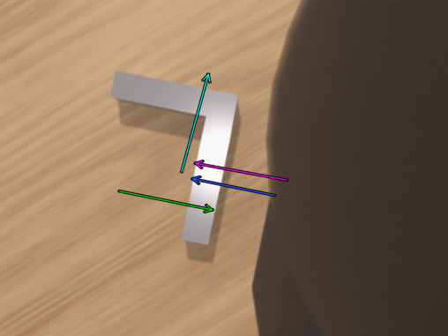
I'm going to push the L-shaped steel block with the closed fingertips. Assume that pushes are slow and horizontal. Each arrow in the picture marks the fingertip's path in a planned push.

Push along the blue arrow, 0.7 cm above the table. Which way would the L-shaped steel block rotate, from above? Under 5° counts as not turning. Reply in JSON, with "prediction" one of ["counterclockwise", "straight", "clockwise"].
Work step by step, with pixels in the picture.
The push goes from (274, 195) to (192, 178).
In the picture, it goes mostly left.
The center of mass is at (192, 138).
The push's line passes below the center of mass.
Pushing left, below the center of mass, turns it clockwise.
Answer: {"prediction": "clockwise"}
